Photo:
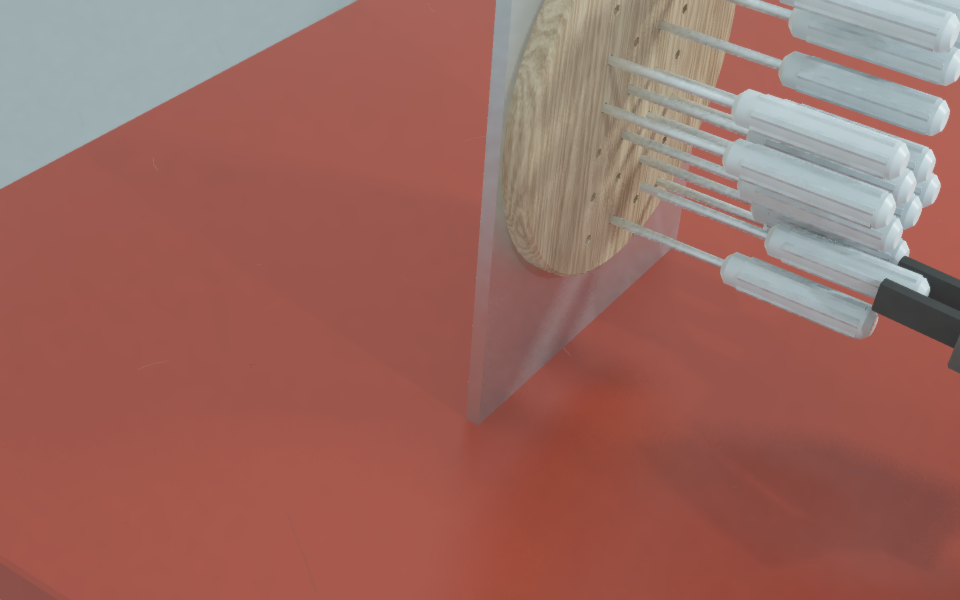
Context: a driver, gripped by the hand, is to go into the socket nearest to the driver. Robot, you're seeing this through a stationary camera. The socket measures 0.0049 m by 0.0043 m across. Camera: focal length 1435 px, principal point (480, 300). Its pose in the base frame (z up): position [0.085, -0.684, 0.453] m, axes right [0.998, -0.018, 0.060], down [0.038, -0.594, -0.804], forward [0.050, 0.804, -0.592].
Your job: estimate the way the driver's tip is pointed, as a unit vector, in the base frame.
[-0.81, 0.58, 0.00]

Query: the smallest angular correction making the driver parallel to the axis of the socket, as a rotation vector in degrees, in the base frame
[0, 0, 0]

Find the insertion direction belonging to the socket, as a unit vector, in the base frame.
[-0.81, 0.58, 0.00]

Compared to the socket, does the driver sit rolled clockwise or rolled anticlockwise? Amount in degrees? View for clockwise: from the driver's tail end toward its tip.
Can't tell exactly from this view: somewhere between 12° clockwise and 35° anticlockwise. A closer look or another angle would help.
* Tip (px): (640, 186)
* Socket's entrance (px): (618, 177)
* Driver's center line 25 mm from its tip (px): (688, 204)
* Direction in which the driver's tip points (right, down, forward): [-0.82, -0.38, 0.43]
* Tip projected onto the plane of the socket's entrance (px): (618, 177)
